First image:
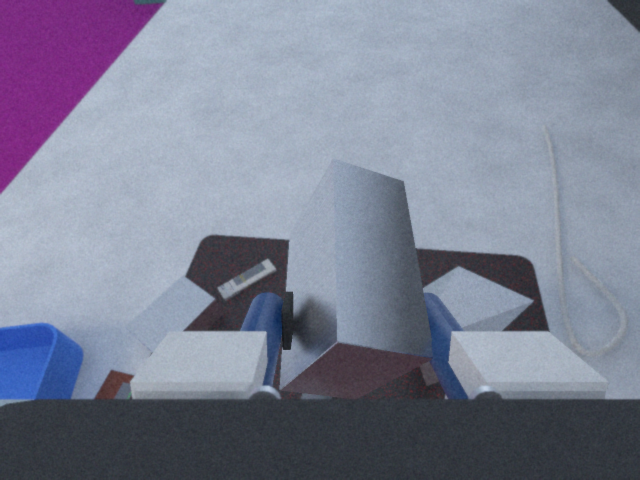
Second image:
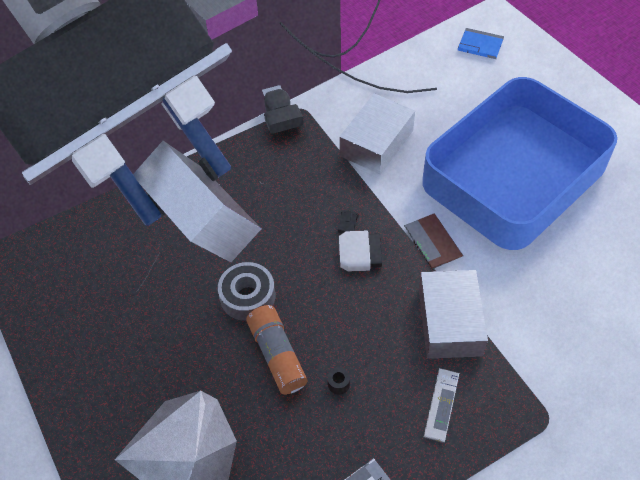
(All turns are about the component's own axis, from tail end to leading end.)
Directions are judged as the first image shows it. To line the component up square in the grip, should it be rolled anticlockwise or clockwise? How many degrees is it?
Anticlockwise, 22.5 degrees

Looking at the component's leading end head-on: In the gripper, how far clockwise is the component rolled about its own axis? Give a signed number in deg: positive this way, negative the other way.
-22.5

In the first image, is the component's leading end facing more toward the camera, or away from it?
Away
